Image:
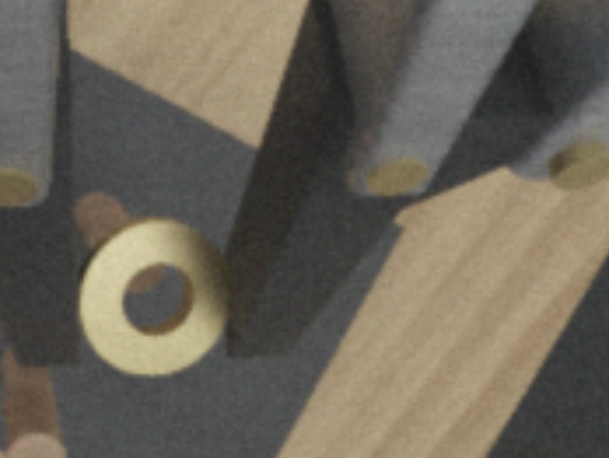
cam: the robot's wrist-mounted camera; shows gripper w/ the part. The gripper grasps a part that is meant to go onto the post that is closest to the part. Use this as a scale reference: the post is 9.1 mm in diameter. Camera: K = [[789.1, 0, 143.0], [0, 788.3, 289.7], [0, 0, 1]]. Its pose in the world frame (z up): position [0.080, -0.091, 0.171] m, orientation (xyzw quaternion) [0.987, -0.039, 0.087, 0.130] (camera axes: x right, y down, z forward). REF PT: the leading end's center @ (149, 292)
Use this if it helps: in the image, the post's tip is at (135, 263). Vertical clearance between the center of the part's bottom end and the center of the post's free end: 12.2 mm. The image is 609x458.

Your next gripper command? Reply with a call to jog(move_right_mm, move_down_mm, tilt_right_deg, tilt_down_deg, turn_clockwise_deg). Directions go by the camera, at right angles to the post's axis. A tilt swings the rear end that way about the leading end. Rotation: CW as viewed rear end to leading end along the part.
jog(0.4, -1.3, -6, 0, 0)

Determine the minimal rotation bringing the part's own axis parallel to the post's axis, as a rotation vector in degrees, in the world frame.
[-1, -6, 0]

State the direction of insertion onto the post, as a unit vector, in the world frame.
[0.00, 0.00, -1.00]

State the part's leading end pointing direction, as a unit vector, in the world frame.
[-0.11, 0.01, -0.99]

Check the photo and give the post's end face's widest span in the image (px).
62

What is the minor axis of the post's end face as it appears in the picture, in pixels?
59

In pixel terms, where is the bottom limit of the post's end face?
(135, 292)

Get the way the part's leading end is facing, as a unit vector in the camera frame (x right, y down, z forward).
[-0.29, -0.25, 0.92]

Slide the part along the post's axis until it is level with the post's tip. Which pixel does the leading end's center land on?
(133, 271)

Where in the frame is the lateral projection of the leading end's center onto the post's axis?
(151, 282)
